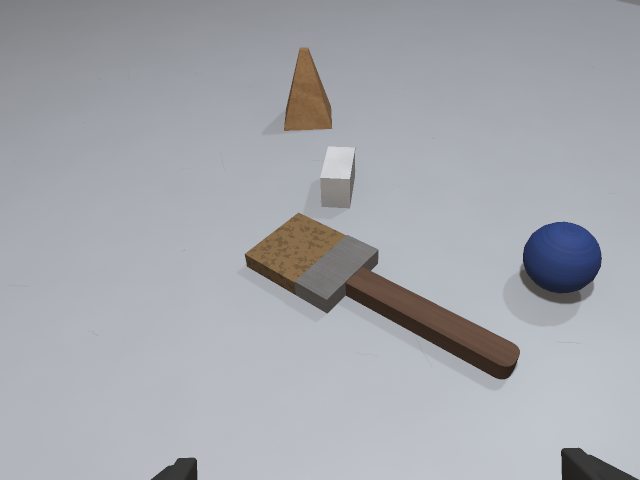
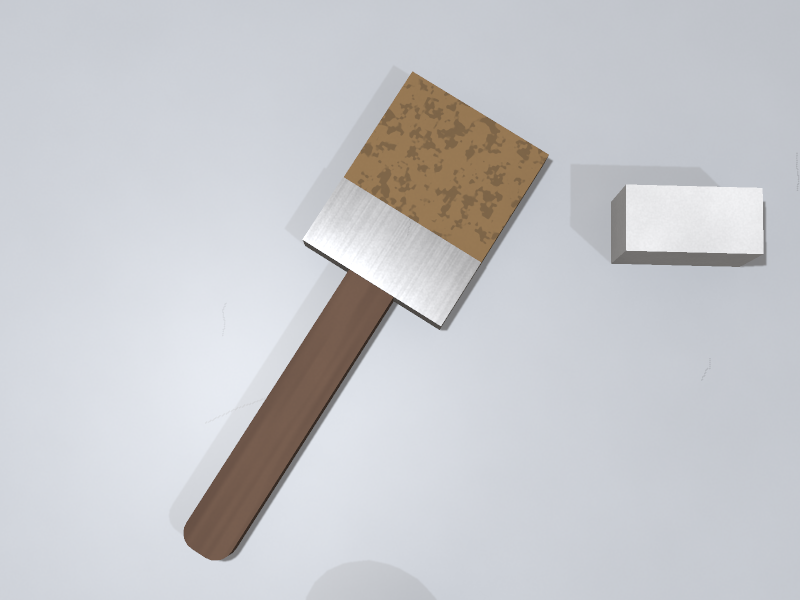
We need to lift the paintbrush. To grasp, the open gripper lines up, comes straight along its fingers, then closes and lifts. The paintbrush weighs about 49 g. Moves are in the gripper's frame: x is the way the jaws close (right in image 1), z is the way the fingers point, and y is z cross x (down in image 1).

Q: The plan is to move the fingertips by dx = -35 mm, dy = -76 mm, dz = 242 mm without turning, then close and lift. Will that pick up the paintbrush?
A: No.

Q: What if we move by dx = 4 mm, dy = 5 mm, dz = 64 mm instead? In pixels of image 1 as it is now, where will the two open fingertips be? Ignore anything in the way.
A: (251, 409) and (497, 402)

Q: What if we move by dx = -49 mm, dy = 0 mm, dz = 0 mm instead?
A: (19, 479) and (376, 471)
